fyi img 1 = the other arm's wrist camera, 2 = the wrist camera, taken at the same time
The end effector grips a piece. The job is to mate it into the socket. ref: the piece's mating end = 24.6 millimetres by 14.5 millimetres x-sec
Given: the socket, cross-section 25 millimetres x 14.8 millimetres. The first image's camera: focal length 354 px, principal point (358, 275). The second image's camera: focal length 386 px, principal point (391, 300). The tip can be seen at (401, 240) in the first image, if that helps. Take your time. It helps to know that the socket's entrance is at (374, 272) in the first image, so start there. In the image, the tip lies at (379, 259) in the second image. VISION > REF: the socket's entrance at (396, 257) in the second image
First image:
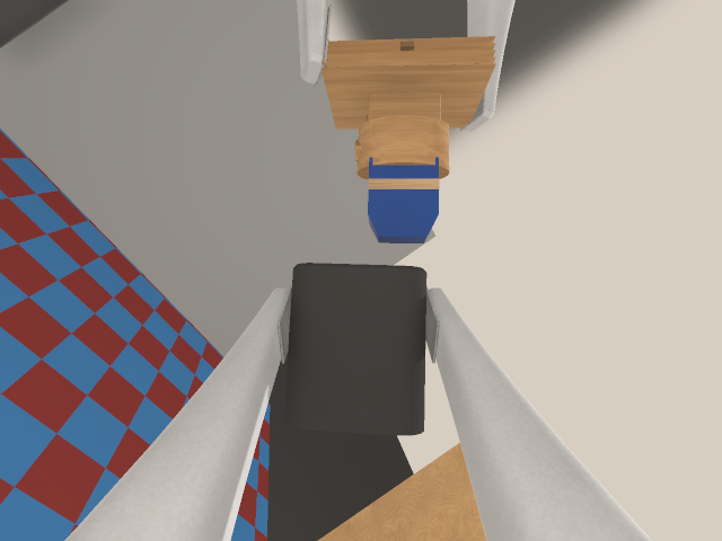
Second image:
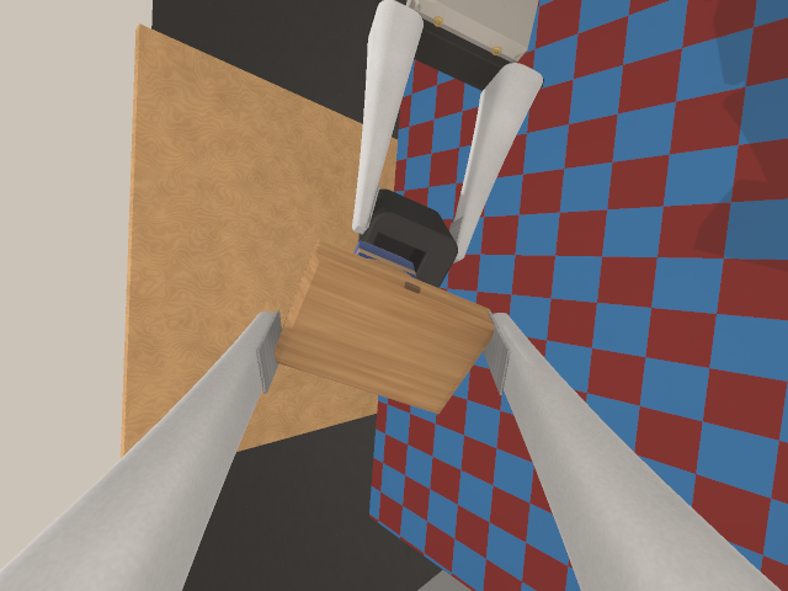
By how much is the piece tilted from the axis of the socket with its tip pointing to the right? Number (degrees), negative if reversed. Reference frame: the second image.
0

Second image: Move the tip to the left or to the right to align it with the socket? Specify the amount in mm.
Right, 8.2 mm

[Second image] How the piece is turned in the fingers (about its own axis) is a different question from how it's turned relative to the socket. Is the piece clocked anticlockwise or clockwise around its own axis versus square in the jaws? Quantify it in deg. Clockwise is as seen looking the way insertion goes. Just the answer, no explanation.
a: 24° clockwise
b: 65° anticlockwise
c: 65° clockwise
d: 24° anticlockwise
a

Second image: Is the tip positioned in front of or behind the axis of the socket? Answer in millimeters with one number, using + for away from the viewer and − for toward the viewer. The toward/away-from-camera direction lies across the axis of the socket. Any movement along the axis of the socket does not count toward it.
-4.9
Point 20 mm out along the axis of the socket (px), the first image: (376, 218)
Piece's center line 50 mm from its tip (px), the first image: (403, 113)
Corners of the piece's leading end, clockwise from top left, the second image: (366, 242), (400, 256), (391, 275), (357, 261)
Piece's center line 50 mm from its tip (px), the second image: (382, 317)
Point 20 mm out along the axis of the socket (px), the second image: (399, 274)
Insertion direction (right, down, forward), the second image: [-0.05, -0.47, 0.88]
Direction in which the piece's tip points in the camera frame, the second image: [-0.05, -0.48, 0.87]
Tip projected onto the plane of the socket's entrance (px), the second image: (378, 249)
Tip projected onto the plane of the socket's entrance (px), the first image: (400, 272)

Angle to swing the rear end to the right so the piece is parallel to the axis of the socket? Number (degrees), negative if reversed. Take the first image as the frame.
1

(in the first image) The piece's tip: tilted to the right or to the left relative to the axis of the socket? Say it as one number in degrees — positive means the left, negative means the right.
-1
